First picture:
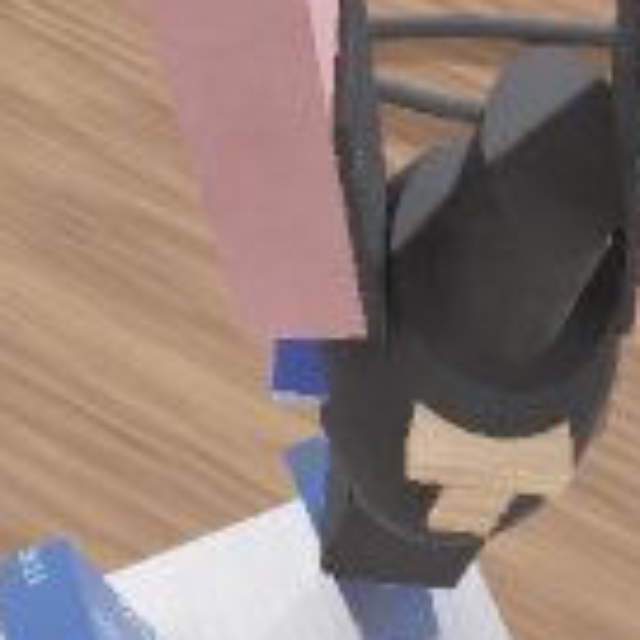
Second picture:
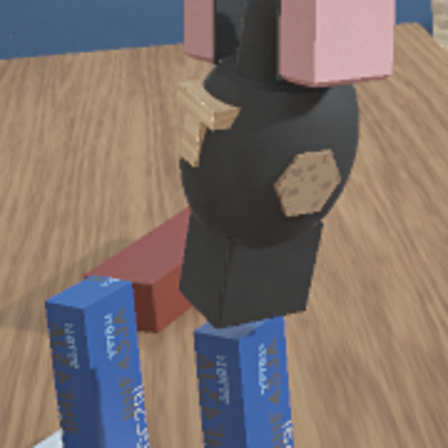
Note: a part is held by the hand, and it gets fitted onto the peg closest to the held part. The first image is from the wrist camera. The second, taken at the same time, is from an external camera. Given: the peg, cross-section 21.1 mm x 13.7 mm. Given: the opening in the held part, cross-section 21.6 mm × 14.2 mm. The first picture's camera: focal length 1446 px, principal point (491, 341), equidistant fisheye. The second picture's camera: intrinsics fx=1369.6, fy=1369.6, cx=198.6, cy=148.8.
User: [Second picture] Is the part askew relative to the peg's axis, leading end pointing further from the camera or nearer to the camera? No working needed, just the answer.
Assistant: Further

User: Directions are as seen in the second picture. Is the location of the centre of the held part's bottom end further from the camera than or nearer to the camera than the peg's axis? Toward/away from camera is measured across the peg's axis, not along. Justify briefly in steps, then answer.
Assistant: The second picture: leading end at (241, 300), peg at (238, 320)
The first picture: leading end at (392, 495), peg at (349, 494)
Let g be the gap along the axis, d the offset away from the second picture's camera, and s the offset to the right in the second picture
s ≈ 1.2 mm
In the second picture it looks 4.8 mm out along the axis: 0.92 g + 0.39 d = 4.8
In the first picture it looks 5.7 mm across the axis (right is positive): -0.63 d + 0.78 s = 5.7
Solving: g = 8.4 mm, d = -7.6 mm
Answer: Nearer

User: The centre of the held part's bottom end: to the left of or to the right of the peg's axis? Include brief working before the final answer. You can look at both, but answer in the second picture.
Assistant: Leading end at (241, 300), peg at (238, 320)
Gap along the axis ≈ 8.4 mm
Pushed straight on, it lands at (244, 331)
Its miss has a component of 4.8 px to the right
Scale that way ≈ 3.99 px/mm
Offset = 4.8 / 3.99 = 1.2 mm
Answer: Right

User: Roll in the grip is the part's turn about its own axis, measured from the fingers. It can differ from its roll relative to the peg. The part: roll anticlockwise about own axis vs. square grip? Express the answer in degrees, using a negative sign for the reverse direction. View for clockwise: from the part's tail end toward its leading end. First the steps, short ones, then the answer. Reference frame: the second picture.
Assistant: Across its leading end, its midline runs from (195, 309) to (286, 291)
Square in the fingers, that would run from (196, 310) to (285, 290)
So it's rolled about 2° clockwise
Answer: -2

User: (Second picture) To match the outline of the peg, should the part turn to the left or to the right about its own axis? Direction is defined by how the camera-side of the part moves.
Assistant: Right

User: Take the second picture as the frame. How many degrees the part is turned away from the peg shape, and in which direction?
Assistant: 24° clockwise
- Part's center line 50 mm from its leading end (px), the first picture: (478, 314)
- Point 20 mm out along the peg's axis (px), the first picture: (333, 446)
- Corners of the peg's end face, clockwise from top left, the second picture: (192, 331), (239, 301), (283, 309), (238, 340)
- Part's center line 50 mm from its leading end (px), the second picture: (275, 117)
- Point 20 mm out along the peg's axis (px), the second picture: (232, 245)
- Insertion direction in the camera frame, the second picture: [0.08, 0.96, 0.27]
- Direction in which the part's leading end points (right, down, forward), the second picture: [-0.14, 0.89, 0.43]
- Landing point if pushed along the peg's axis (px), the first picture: (397, 513)
